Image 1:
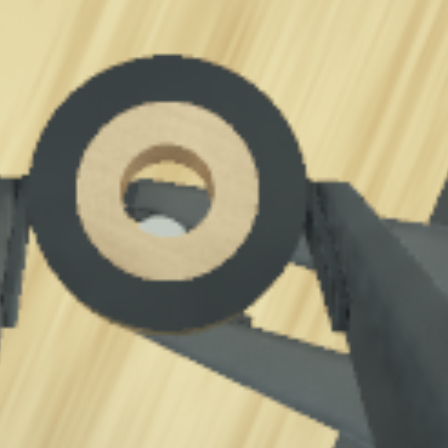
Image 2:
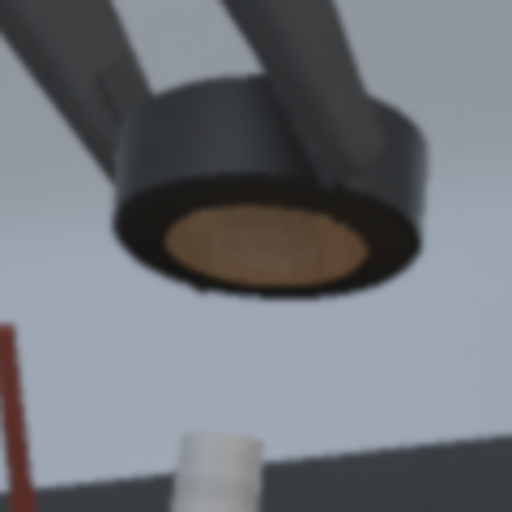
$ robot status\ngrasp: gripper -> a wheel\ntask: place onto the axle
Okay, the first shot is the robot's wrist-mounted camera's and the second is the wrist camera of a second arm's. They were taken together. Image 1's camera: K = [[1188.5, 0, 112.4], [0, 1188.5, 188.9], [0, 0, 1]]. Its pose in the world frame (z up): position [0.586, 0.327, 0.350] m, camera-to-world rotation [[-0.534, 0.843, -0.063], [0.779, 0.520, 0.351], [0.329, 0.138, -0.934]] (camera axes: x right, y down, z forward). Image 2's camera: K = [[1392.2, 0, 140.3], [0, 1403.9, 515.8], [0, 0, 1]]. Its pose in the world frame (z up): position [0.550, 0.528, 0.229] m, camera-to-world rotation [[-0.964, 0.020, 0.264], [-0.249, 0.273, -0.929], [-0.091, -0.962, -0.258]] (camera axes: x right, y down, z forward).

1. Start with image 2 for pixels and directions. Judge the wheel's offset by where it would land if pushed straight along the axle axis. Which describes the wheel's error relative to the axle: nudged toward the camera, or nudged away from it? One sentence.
It's nudged away from the camera.
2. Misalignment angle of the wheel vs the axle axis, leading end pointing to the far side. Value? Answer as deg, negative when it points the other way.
-2.4
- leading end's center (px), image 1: (166, 205)
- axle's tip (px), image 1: (159, 246)
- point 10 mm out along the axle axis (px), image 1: (162, 236)
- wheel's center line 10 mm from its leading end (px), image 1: (167, 191)
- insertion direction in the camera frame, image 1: [0.00, 0.17, 0.98]
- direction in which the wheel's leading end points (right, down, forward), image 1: [0.04, 0.18, 0.98]
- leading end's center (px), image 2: (264, 248)
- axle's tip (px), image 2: (222, 441)
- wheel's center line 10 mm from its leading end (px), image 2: (272, 157)
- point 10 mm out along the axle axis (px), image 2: (231, 343)
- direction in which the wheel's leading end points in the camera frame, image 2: [-0.10, 0.98, -0.19]
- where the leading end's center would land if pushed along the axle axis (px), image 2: (245, 445)
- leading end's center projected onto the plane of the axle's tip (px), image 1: (159, 228)
